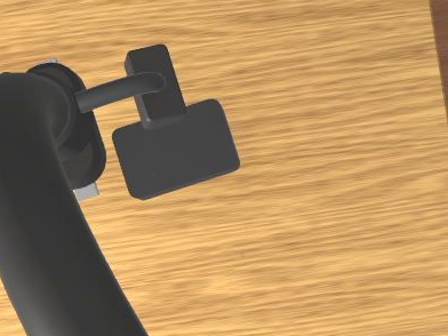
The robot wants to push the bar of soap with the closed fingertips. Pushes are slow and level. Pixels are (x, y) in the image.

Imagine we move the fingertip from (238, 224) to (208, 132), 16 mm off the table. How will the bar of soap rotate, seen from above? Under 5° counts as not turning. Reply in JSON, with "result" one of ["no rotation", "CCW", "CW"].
{"result": "CCW"}
